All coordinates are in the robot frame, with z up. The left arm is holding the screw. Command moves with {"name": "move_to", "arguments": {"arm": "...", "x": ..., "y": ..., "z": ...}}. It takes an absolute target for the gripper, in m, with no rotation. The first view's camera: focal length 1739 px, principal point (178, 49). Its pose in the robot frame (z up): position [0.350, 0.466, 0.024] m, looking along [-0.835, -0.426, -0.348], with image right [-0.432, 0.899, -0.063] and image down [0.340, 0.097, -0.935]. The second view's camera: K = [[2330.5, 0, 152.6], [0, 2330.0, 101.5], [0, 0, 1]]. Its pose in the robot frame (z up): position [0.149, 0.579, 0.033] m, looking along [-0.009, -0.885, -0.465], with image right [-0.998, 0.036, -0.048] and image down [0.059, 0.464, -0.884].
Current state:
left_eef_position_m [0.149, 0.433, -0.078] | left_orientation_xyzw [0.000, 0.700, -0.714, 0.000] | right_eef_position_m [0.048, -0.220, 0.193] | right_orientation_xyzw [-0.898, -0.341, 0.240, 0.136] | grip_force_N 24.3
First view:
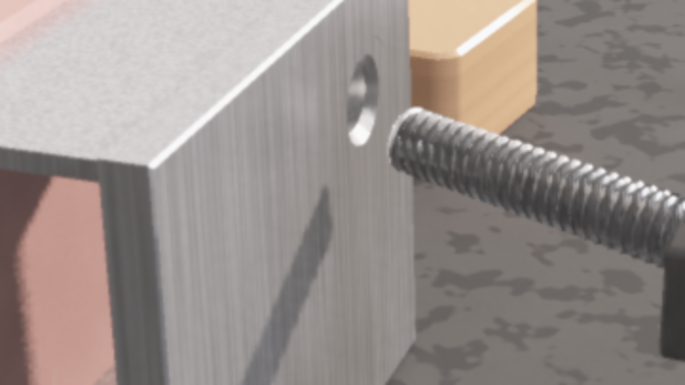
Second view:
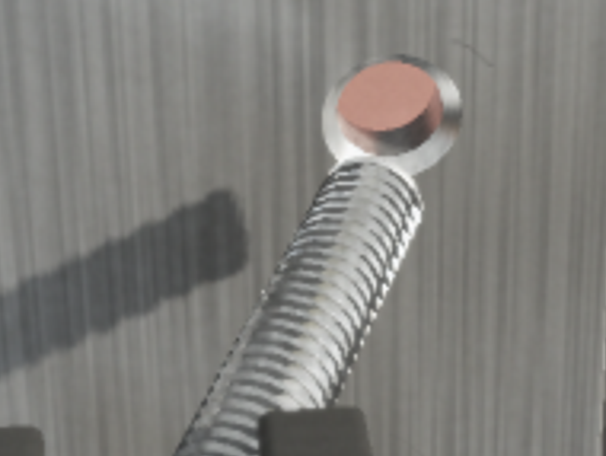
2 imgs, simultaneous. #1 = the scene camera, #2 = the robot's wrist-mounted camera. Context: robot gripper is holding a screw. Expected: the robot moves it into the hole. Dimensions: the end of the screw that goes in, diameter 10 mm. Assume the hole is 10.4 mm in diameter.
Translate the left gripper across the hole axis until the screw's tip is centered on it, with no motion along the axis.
{"name": "move_to", "arguments": {"arm": "left", "x": 0.146, "y": 0.433, "z": -0.074}}
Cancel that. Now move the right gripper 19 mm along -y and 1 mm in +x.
{"name": "move_to", "arguments": {"arm": "right", "x": 0.049, "y": -0.239, "z": 0.193}}
